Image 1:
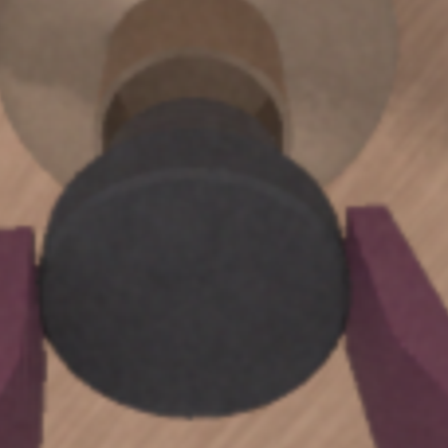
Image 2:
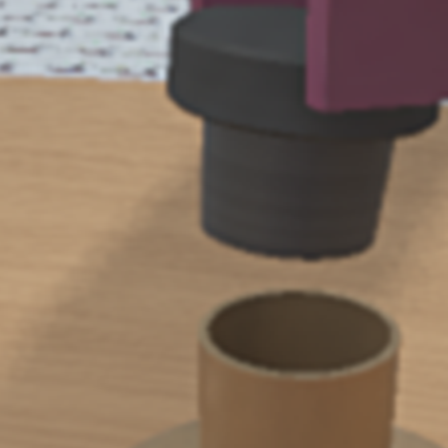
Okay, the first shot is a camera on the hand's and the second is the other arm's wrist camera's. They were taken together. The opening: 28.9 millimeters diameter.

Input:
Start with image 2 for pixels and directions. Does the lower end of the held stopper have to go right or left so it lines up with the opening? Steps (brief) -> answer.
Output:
Leading end at [288, 228], opening at [299, 329]
Gap along the axis ≈ 17.3 mm
Pushed straight in, it lands at [285, 331]
Its miss has a component of 14.4 px left
Scale that way ≈ 6.44 px/mm
Offset = 14.4 / 6.44 = 2.2 mm
Answer: right
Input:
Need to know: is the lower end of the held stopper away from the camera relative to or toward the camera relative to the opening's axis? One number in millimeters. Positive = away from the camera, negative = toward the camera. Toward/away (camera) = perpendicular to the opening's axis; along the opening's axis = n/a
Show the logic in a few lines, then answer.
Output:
Image 2: leading end at [288, 228], opening at [299, 329]
Image 1: leading end at [192, 176], opening at [192, 139]
Let g be the gap along the axis, d the offset away from image 2's camera, and s the offset to the right in image 2
s ≈ -2.2 mm
In image 2 it looks 15.1 mm out along the axis: 0.9 g + 0.45 d = 15.1
In image 1 it looks 0.2 mm across the axis (right is positive): 0.93 d - 0.37 s = 0.2
Solving: g = 17.1 mm, d = -0.7 mm
Answer: -0.7
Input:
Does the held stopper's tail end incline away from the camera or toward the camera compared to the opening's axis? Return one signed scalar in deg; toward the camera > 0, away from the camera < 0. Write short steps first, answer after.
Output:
If it were straight, the held stopper would be seen about 68° from end-on
It's seen about 70° from end-on
Its tail end leans 70 - 68 = 2° away from the camera, so its leading end points toward the camera
Answer: -2
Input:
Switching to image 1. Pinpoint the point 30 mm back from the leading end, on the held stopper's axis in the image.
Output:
[192, 304]
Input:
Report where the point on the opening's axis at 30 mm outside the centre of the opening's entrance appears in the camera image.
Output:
[191, 234]
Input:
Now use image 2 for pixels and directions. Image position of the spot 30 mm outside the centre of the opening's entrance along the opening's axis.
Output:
[306, 146]
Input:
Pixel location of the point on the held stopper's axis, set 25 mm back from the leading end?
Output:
[306, 66]
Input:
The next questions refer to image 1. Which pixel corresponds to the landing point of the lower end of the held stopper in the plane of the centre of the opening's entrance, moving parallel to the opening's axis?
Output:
[193, 126]
